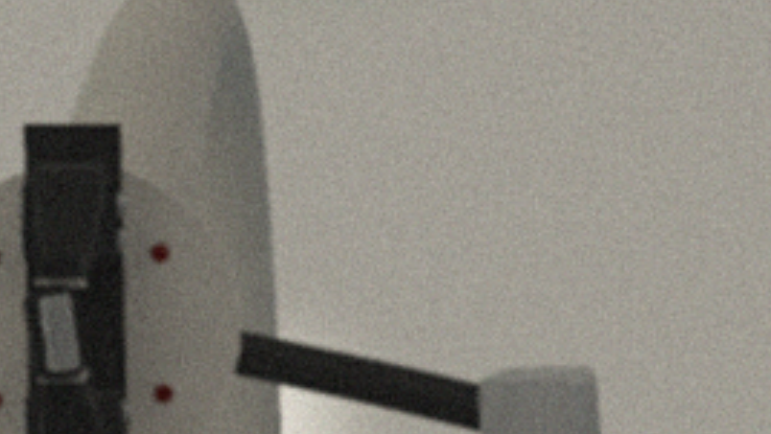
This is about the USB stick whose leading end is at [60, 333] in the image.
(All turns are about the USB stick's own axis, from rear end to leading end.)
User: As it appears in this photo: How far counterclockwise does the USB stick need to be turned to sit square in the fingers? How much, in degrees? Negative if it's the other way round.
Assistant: -7
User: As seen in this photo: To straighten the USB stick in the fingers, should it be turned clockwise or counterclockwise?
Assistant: clockwise
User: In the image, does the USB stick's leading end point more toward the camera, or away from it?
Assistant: toward
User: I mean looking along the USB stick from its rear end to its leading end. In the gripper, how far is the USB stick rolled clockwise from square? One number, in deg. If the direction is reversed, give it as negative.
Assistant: 7
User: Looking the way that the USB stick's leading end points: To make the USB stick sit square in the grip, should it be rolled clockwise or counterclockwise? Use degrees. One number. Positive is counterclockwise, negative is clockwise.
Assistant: 7
